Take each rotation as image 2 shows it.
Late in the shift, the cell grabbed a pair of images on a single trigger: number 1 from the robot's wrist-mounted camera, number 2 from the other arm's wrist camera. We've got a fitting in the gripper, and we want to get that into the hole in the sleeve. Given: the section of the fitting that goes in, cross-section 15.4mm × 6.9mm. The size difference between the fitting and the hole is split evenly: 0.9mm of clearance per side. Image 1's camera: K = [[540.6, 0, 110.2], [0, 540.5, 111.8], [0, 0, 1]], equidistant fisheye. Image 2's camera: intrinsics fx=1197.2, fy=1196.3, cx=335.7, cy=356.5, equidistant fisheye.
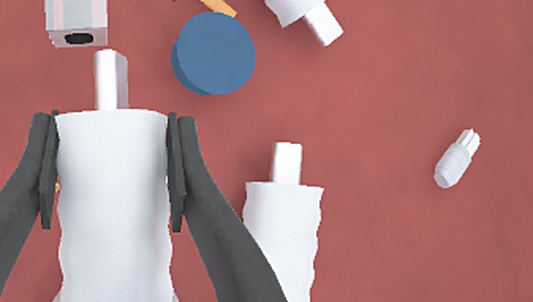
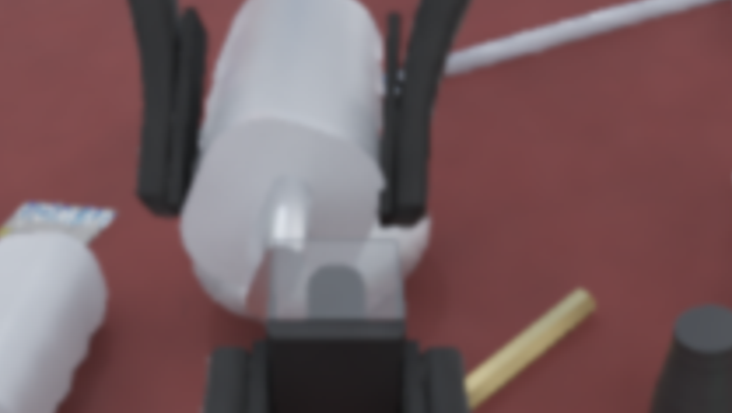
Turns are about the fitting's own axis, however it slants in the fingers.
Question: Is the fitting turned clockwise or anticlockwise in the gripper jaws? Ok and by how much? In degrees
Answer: clockwise, 21 degrees
